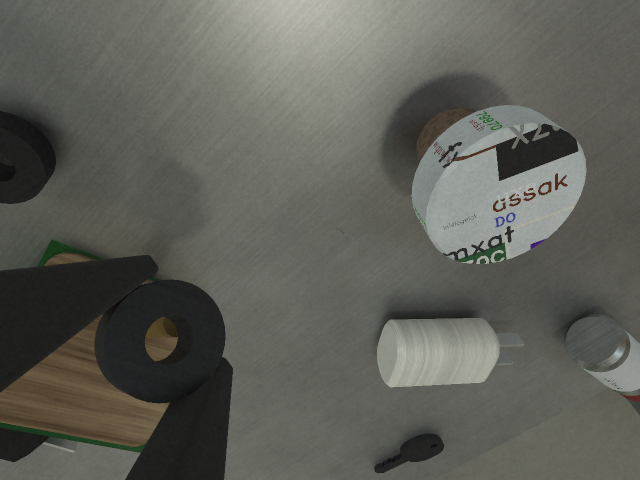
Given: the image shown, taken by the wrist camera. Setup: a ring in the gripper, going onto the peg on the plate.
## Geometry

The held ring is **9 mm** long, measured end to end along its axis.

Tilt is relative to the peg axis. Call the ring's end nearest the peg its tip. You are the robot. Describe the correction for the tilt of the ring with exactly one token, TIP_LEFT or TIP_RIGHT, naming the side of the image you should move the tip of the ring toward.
TIP_RIGHT

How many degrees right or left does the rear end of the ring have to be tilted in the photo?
3° left.

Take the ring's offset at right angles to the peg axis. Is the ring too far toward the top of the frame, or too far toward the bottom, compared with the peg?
Too far toward the bottom

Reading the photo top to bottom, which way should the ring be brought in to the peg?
Toward the top

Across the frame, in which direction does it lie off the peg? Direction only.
left

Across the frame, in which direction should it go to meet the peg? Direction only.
right

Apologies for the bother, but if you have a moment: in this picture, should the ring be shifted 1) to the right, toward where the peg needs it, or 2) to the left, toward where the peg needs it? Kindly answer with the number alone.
1
